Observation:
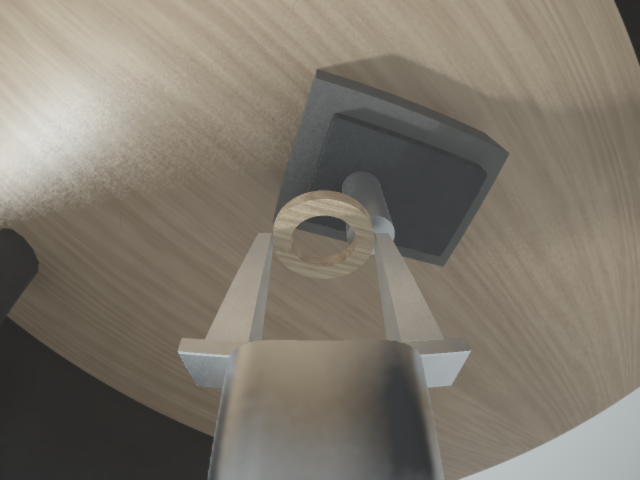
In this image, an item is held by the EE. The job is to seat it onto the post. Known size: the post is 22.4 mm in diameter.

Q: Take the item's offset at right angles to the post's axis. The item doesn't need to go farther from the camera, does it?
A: Yes, it does.
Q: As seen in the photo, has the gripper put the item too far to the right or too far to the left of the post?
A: It has put it too far to the left.
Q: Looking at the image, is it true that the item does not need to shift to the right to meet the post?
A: No
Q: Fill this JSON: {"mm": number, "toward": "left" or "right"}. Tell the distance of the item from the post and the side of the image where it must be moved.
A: {"mm": 22, "toward": "right"}
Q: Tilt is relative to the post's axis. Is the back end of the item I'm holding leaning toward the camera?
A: No.
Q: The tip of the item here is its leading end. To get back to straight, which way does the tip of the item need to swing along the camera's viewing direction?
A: Away from the camera
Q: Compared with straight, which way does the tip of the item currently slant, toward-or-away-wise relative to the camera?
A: Toward the camera
